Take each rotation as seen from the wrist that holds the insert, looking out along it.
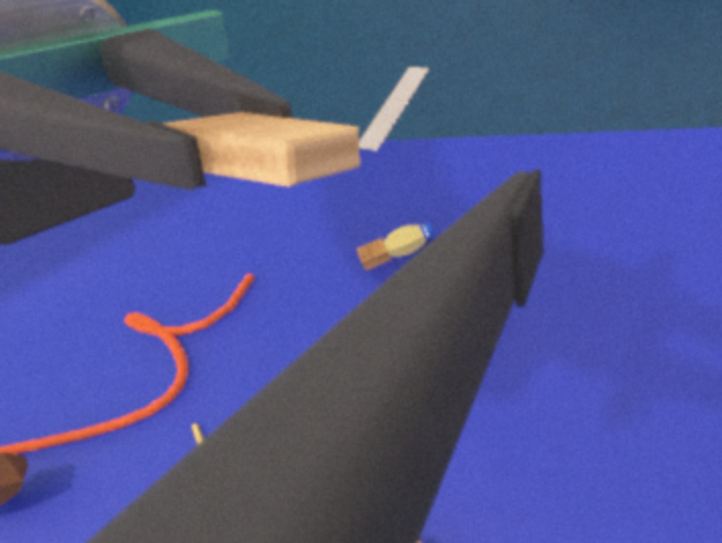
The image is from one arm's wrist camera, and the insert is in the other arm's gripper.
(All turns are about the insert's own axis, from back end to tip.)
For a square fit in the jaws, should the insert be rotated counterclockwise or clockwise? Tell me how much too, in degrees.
Clockwise, 11 degrees

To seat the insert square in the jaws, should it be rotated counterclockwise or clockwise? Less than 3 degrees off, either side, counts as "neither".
Clockwise
